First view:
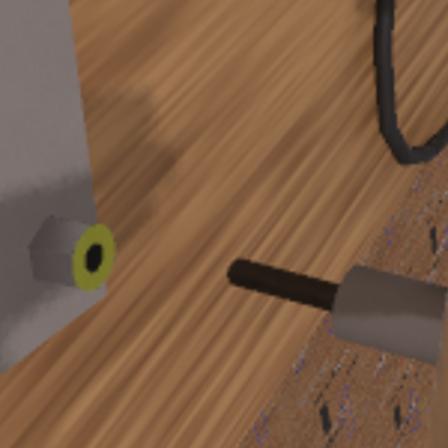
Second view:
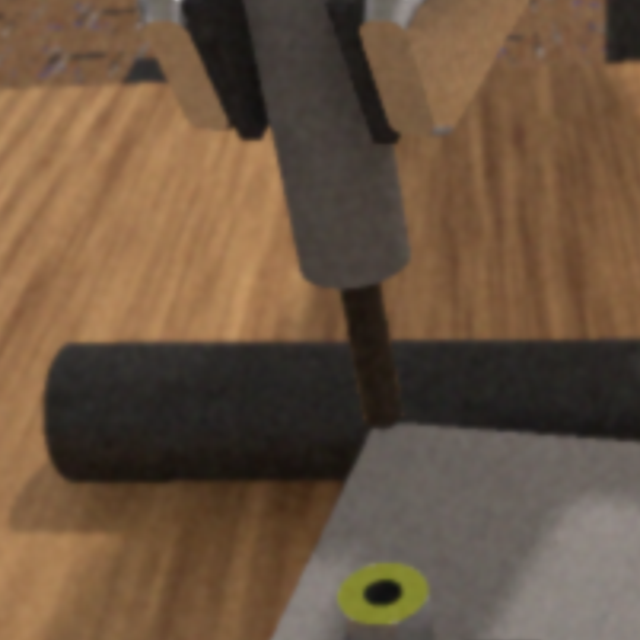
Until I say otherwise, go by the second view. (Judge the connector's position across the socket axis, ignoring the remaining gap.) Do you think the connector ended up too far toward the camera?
Yes
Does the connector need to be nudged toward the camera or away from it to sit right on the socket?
Away from it
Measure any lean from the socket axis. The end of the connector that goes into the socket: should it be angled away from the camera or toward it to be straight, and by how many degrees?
Away from the camera, 2°
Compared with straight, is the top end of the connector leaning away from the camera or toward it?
Away
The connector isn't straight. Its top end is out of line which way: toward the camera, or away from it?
away
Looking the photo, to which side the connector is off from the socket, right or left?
Right
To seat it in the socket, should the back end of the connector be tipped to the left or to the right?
right
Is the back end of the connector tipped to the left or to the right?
left
